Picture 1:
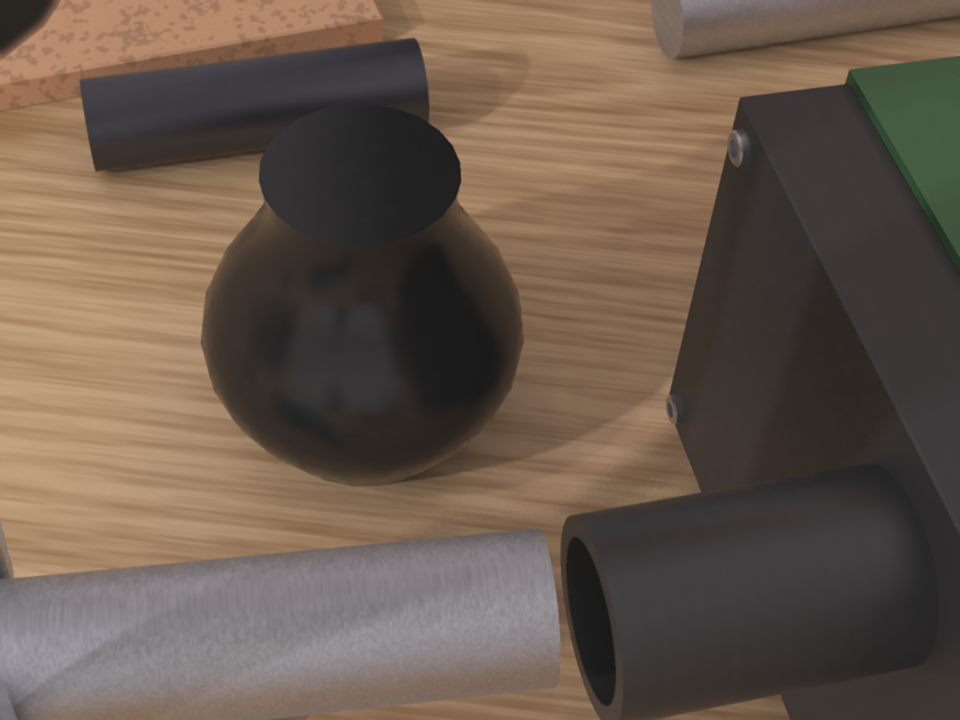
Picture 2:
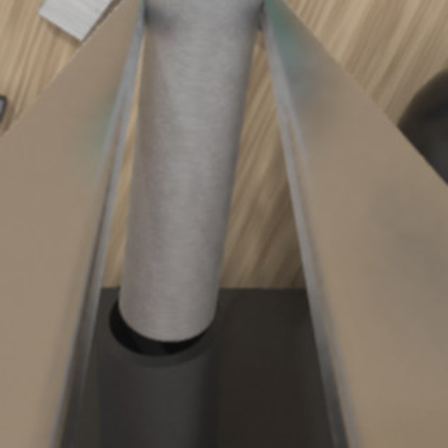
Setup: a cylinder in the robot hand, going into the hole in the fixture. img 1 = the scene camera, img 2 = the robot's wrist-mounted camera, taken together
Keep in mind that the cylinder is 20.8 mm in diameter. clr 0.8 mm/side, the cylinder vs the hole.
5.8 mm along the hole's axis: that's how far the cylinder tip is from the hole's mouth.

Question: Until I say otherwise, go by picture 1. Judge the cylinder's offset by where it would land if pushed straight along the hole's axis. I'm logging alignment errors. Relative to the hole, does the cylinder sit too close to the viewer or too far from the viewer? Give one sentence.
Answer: It sits too close to the viewer.

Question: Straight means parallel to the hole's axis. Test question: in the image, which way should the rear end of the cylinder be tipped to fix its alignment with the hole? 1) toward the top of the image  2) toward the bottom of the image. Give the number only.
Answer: 2

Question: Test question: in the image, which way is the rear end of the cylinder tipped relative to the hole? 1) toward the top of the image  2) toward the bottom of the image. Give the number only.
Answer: 1

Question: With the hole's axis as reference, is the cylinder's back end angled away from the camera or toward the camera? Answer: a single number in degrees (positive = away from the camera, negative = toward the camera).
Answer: 2.5

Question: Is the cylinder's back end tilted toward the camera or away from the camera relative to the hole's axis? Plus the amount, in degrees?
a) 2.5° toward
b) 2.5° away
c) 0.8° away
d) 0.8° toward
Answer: b

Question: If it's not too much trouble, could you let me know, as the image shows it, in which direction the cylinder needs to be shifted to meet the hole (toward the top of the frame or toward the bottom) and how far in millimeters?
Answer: Toward the bottom of the frame, 2.7 mm

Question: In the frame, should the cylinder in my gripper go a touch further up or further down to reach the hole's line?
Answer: down

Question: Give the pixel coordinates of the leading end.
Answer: [545, 607]

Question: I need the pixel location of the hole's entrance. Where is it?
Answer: [589, 620]

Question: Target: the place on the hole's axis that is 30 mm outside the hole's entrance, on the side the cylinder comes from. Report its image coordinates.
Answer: [365, 663]

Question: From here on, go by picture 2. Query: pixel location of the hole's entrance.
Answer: [159, 316]

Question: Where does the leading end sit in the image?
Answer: [167, 303]

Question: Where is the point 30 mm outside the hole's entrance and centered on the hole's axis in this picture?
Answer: [159, 204]

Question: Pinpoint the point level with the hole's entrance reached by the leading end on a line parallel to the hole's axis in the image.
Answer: [167, 324]

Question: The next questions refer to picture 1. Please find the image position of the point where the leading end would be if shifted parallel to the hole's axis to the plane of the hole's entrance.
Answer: [587, 599]
